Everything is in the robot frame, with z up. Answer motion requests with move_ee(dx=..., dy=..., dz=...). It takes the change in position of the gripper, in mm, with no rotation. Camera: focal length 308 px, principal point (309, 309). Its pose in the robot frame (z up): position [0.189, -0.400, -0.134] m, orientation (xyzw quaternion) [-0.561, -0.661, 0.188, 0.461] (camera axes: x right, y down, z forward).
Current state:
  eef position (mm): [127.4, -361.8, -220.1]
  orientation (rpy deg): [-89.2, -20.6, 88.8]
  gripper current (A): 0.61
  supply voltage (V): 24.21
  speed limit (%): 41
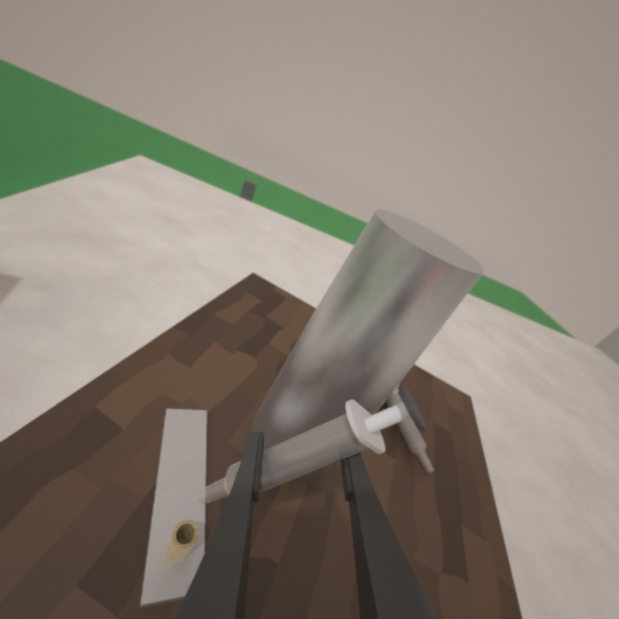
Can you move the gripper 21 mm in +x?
move_ee(dx=21.0, dy=0.0, dz=0.0)
